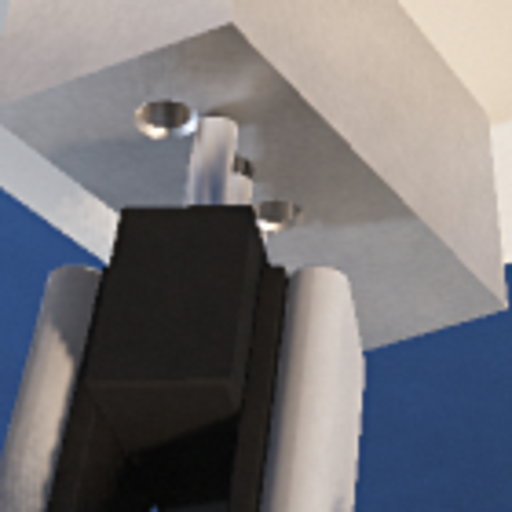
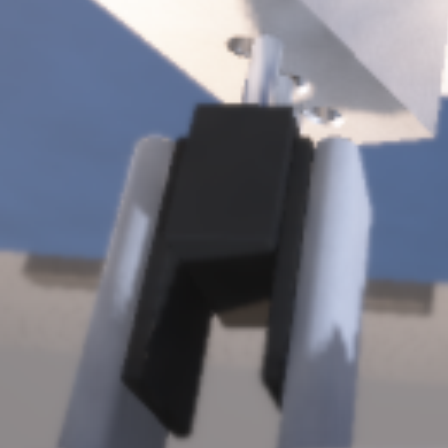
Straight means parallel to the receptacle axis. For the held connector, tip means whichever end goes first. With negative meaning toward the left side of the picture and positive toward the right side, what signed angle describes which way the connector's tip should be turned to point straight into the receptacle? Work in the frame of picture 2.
+3.9°

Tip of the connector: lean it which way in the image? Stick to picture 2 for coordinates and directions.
Right

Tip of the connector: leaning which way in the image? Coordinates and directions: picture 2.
Left

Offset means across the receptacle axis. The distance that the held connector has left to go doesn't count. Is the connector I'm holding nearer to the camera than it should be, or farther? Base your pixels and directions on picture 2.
It's nearer than it should be.

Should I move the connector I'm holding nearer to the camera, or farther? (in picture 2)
I should move it farther.

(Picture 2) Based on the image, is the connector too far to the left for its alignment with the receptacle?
Yes

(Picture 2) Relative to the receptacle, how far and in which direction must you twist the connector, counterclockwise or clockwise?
Twist it 22.9° counterclockwise.

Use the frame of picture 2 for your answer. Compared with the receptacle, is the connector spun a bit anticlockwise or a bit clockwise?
clockwise

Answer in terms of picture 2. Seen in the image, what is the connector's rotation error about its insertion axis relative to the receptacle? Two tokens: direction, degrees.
clockwise 22.9

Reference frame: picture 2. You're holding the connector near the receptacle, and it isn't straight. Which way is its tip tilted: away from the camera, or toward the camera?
away

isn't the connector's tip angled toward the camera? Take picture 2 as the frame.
no
